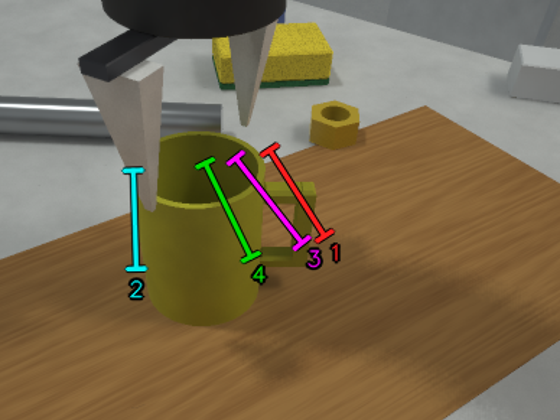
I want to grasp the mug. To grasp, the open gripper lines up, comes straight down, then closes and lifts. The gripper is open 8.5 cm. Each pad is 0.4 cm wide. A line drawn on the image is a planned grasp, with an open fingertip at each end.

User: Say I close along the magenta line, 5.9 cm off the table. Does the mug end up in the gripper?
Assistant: Yes
